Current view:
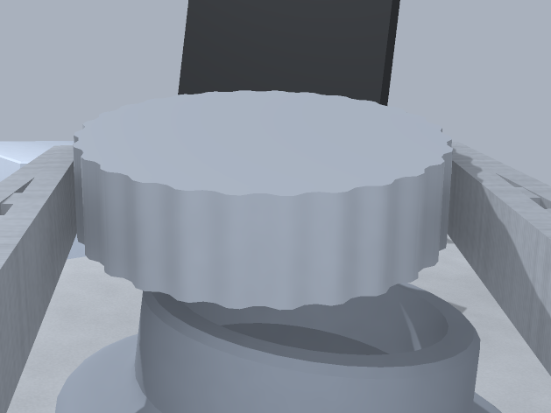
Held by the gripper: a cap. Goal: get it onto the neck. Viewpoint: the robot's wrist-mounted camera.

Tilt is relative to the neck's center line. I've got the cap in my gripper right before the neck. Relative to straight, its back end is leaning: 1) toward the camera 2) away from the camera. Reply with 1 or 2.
1

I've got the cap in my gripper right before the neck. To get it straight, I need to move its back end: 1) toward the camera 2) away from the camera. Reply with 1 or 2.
2

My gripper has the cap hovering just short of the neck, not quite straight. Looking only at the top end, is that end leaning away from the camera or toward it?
Toward the camera.

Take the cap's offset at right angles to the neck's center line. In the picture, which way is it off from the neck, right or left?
left

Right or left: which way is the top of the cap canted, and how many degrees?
Left, 5.4 degrees

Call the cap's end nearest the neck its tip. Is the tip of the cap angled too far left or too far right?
Too far right

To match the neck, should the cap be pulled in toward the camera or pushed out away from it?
Pulled in

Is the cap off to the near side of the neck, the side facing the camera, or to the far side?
far
